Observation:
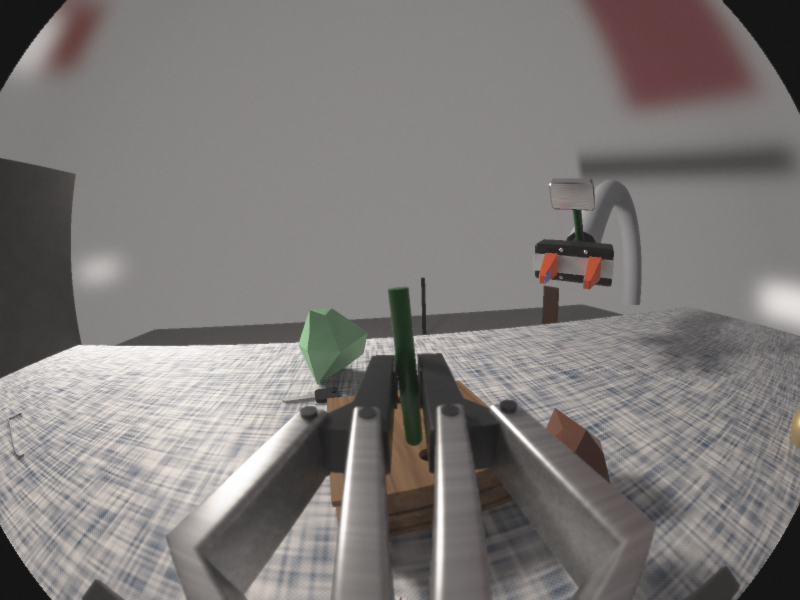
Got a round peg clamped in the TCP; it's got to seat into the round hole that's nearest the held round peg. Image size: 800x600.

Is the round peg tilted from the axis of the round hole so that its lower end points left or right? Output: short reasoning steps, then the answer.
Lower end at x=414, y=444
50 mm back along its center line: x=403, y=335
If it were straight, that would be at x=412, y=335
The difference has a component of 9.3 px left
At about 2.68 px/mm, that's 9.3 / 2.68 = 3.5 mm
Its upper end leans asin(3.5 / 50) = 4° that way, so its lower end points right
So: right

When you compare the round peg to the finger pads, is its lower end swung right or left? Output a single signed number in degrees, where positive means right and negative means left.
4

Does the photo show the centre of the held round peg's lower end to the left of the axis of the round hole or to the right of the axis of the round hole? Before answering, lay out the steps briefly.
Lower end at x=414, y=444, round hole at x=428, y=454
Gap along the axis ≈ 9.0 mm
Pushed straight in, it lands at x=414, y=459
Its miss has a component of 14.2 px left
Scale that way ≈ 2.19 px/mm
Offset = 14.2 / 2.19 = 6.5 mm
So: left

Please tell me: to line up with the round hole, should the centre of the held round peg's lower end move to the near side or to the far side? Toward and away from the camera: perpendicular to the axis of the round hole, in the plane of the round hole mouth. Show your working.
Lower end at x=414, y=444, round hole at x=428, y=454
Gap along the axis ≈ 9.0 mm
Pushed straight in, it lands at x=414, y=459
Its miss has a component of 4.4 px to the near side
Scale that way ≈ 1.35 px/mm
Offset = 4.4 / 1.35 = 3.3 mm
So: far side
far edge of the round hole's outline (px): x=428, y=449
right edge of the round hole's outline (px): x=437, y=454
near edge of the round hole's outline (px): x=429, y=460
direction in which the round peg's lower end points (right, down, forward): [0.11, 0.98, 0.17]
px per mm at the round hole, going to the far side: 1.3
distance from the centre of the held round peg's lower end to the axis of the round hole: 7.3 mm
